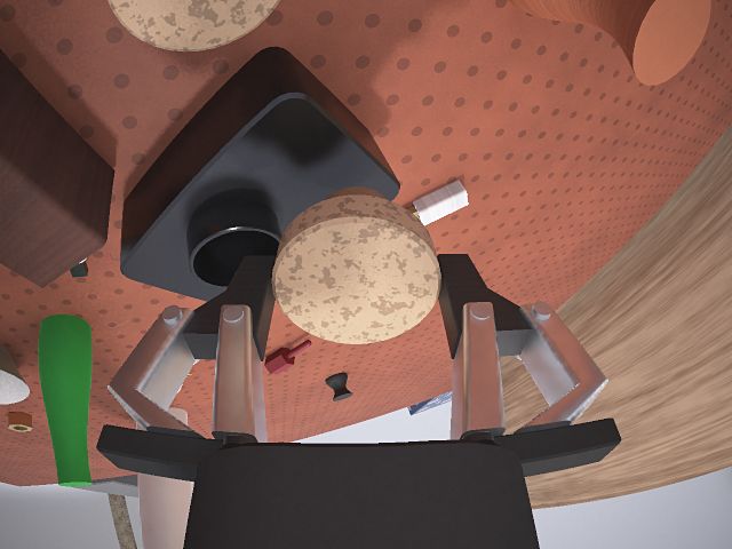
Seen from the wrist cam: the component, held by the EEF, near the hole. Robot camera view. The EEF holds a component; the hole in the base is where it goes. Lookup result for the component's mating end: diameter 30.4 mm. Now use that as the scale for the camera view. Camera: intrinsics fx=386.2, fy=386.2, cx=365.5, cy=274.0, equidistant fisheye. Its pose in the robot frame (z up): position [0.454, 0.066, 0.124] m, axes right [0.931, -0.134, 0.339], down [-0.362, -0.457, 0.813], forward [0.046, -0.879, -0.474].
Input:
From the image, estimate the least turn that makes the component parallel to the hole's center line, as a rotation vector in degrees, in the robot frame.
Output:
[22, 15, 0]

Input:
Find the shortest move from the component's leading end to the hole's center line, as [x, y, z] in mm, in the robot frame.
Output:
[-41.1, -4.9, 0.0]

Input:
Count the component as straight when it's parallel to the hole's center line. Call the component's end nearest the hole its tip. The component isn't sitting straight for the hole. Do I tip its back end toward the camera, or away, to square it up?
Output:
Away

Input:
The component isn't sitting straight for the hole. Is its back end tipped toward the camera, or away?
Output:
Toward

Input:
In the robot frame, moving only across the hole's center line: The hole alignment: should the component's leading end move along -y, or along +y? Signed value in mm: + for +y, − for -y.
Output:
-4.9

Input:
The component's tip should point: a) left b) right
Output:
a

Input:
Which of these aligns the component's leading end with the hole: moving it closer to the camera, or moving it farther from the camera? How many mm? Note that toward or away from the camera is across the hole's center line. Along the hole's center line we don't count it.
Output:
9.8 mm farther

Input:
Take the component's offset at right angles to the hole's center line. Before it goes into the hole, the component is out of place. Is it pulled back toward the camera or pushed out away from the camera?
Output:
Pulled back

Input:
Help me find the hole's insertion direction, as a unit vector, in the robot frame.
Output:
[0.00, 0.00, -1.00]

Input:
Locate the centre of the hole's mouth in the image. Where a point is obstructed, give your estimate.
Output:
(238, 260)

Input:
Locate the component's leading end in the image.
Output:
(356, 222)

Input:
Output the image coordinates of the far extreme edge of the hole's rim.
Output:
(250, 282)

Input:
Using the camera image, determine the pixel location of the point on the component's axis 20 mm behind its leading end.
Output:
(356, 262)

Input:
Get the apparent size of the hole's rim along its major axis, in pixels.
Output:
90

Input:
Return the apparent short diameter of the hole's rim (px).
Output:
54

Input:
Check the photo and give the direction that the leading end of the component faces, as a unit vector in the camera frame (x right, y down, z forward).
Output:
[-0.03, -0.65, 0.76]

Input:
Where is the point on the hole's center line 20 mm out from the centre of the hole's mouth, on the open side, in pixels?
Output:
(249, 312)

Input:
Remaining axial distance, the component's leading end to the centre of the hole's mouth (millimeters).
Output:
6.7 mm

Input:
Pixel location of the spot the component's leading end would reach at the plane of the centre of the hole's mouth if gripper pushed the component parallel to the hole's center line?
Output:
(349, 206)

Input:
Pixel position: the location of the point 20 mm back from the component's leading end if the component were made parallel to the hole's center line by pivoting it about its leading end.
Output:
(378, 274)

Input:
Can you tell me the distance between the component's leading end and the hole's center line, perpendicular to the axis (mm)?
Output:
41.4
